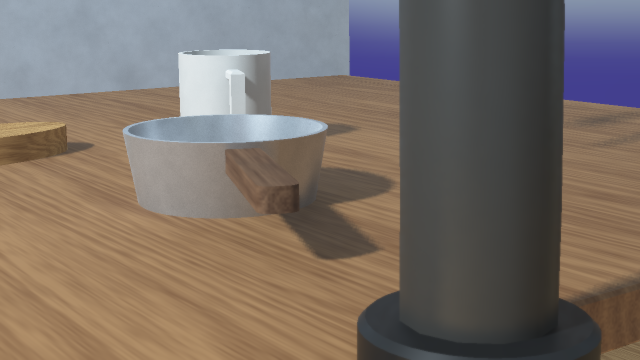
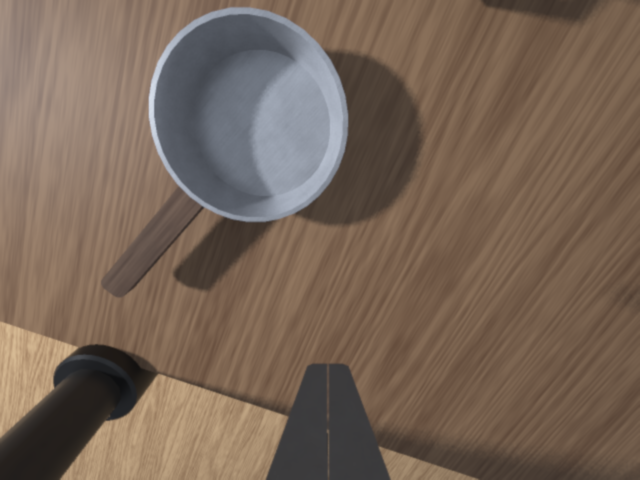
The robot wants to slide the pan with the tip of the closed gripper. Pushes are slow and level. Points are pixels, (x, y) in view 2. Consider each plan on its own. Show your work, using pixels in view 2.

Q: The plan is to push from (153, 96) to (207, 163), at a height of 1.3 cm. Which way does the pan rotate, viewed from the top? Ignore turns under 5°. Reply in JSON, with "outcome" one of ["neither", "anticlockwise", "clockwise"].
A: Center of mass: (251, 135)
Looking along the push, its line passes 4.5 cm right of the center of mass.
Pushing on the right turns it counterclockwise.
Answer: {"outcome": "anticlockwise"}

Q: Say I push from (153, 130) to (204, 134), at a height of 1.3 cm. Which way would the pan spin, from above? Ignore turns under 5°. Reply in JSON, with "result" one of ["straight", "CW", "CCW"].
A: Center of mass: (251, 135)
Looking along the push, its line passes 0.2 cm right of the center of mass.
That leaves almost no lever to turn it.
Answer: {"result": "straight"}
